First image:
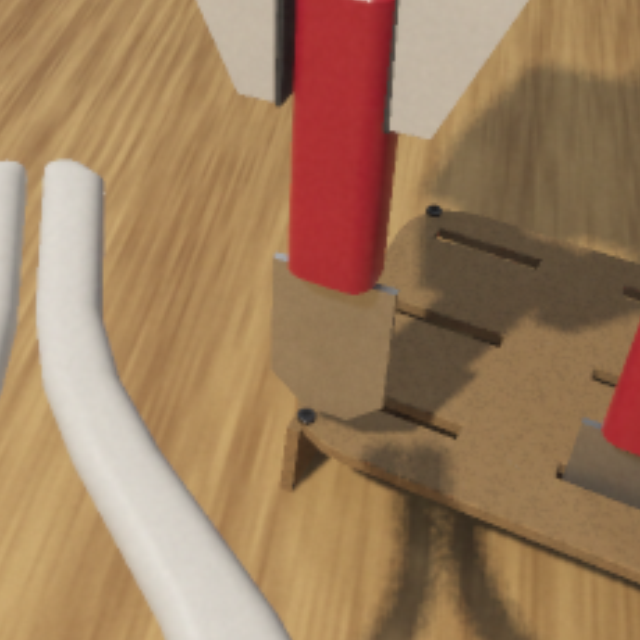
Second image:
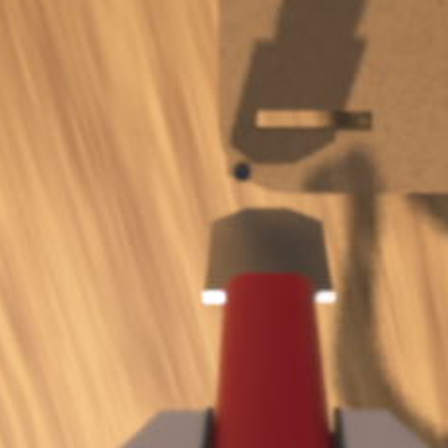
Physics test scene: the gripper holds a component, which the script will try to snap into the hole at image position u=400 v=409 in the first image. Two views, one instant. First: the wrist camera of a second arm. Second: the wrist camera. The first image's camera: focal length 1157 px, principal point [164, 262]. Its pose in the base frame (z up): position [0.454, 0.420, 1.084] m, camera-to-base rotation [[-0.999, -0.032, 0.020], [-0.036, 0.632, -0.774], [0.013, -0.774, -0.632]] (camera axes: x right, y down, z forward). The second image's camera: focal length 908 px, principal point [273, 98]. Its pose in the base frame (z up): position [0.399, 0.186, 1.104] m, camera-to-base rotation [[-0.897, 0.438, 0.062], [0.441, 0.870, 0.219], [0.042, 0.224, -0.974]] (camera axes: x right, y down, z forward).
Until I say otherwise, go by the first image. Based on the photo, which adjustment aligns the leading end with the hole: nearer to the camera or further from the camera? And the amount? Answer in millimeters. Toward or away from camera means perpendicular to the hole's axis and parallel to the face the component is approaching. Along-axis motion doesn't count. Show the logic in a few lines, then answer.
The first image: leading end at [324, 410], hole at [400, 409]
The second image: leading end at [266, 209], hole at [315, 120]
Let g be the gap along the axis, d the offset away from the first image's camera, and s the offset to the right in the first image
s ≈ -15.5 mm
In the first image it looks -3.7 mm out along the axis: 0.71 g + 0.71 d + 0.03 s = -3.7
In the second image it looks 15.4 mm out along the axis: 0.26 g - 0.96 d + 0.1 s = 15.4
Solving: g = 10.3 mm, d = -14.9 mm
Answer: further, 14.9 mm

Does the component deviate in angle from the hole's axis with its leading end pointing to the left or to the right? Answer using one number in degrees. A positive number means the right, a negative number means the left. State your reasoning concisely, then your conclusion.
Leading end at [324, 410]
50 mm back along its center line: [338, 229]
If it were straight, that would be at [352, 218]
The difference has a component of 12.0 px to the left
At about 5.63 px/mm, that's 12.0 / 5.63 = 2.1 mm
Its back end leans asin(2.1 / 50) = 2° that way, so its leading end points to the right
Answer: 2

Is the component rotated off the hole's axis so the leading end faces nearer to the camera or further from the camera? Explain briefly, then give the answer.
If it were straight, the component would be seen about 44° from end-on
It's seen about 40° from end-on
Its back end leans 44 - 40 = 4° nearer to the camera, so its leading end points further from the camera
Answer: further

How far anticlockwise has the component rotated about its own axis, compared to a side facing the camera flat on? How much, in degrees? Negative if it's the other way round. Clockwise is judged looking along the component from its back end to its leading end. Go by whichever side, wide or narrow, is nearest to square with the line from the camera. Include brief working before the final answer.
Across its leading end, its midline runs from [303, 403] to [346, 418]
Square to the camera, that would run from [302, 408] to [347, 412]
So it's rolled about 19° clockwise
Answer: -19

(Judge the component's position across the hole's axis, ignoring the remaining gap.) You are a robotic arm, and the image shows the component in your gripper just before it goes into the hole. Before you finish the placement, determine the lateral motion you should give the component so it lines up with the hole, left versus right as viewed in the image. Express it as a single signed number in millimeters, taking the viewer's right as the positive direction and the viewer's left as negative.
+15.5 mm

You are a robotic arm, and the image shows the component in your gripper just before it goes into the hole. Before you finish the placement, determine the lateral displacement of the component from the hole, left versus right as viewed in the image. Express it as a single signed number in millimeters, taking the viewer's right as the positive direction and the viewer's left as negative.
-15.5 mm

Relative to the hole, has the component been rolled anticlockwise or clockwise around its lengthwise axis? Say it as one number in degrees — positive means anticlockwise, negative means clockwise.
1

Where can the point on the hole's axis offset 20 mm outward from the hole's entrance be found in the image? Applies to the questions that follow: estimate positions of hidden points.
[413, 343]

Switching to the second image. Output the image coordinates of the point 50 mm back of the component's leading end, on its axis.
[269, 328]

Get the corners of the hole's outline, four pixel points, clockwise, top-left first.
[257, 111], [372, 111], [371, 130], [257, 130]

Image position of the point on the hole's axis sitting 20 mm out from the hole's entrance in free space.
[323, 144]

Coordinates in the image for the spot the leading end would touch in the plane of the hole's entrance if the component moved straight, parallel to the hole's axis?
[265, 194]

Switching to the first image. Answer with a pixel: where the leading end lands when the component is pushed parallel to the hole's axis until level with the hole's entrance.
[320, 444]

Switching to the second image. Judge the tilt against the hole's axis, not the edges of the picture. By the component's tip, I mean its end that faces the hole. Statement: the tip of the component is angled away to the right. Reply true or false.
true

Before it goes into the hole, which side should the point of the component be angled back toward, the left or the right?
It should be angled back toward the left.

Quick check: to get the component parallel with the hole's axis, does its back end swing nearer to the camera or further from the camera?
nearer

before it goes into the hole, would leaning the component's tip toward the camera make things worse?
yes
